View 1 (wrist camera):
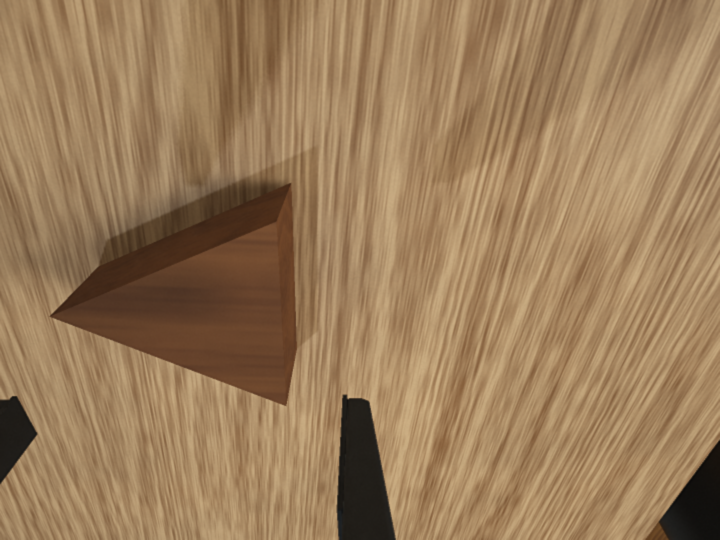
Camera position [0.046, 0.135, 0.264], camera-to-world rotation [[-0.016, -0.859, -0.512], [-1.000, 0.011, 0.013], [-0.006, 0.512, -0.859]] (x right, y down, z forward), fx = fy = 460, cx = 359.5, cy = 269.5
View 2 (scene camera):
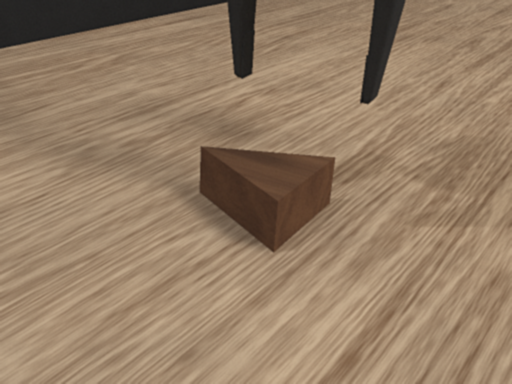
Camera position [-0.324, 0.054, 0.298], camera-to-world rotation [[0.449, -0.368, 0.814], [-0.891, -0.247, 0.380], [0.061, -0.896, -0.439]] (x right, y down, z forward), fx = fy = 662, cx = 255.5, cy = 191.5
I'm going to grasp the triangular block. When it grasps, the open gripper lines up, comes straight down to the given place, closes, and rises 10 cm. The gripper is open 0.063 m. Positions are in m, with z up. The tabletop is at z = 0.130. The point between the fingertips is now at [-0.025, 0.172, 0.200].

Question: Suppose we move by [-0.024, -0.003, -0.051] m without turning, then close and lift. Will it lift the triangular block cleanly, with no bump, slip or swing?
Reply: No.

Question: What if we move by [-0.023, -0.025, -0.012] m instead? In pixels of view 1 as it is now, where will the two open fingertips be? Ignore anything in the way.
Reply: [194, 441] and [450, 440]

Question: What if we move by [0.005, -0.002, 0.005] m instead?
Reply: [15, 415] and [354, 414]
